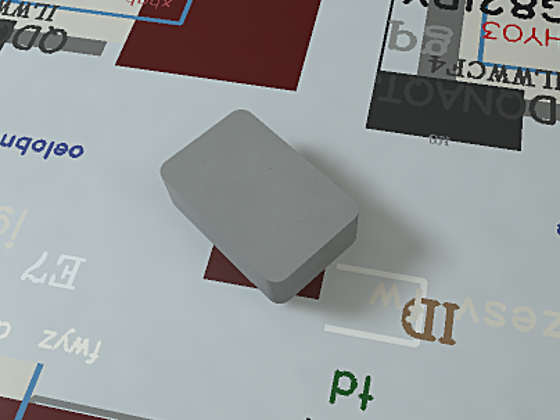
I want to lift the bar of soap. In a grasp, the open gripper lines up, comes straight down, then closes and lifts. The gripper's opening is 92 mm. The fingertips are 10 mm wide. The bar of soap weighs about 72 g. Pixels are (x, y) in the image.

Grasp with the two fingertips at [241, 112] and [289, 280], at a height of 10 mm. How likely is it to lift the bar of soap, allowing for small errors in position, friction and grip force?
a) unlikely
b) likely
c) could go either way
a
